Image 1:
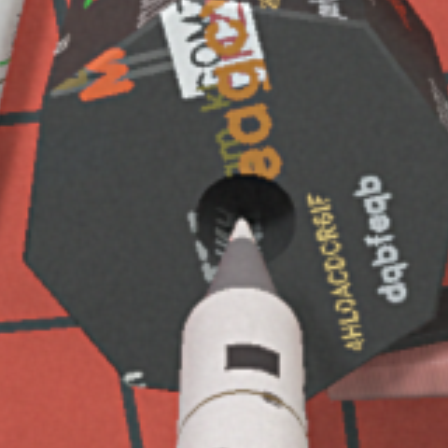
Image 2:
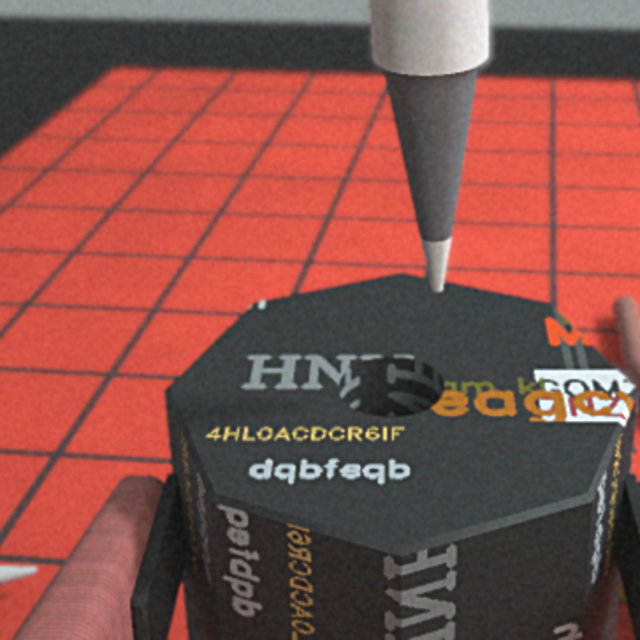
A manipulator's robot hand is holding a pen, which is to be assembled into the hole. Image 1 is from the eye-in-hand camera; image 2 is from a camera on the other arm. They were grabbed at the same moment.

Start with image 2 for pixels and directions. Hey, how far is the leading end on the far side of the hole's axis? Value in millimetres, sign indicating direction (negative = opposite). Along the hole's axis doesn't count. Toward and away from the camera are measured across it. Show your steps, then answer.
Image 2: leading end at (437, 289), hole at (391, 385)
Image 1: leading end at (242, 224), hole at (245, 220)
Let g be the gap along the axis, d the offset away from image 2's camera, and s the offset to the right in image 2
s ≈ 4.6 mm
In image 2 it looks 9.5 mm out along the axis: 0.83 g + 0.56 d - 0.01 s = 9.5
In image 1 it looks -0.3 mm across the axis (right is positive): -0.97 d - 0.23 s = -0.3
Solving: g = 12.0 mm, d = -0.8 mm
Final answer: -0.8
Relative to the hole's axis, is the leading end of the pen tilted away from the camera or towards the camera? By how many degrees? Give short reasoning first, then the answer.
If it were straight, the pen would be seen about 60° from end-on
It's seen about 60° from end-on
Its rear end leans 60 - 60 = 0°
Final answer: 0°
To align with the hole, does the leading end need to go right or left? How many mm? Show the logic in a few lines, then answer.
Leading end at (437, 289), hole at (391, 385)
Gap along the axis ≈ 12.0 mm
Pushed straight in, it lands at (435, 390)
Its miss has a component of 43.9 px right
Scale that way ≈ 9.58 px/mm
Offset = 43.9 / 9.58 = 4.6 mm
Final answer: left, 4.6 mm
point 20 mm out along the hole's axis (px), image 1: (245, 299)
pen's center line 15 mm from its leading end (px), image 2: (433, 151)
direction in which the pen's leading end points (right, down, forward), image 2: [0.04, 0.91, 0.42]
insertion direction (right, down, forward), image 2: [0.00, 0.90, 0.43]
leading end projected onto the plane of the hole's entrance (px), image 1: (242, 181)
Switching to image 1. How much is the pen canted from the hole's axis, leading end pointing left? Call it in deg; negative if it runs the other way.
0
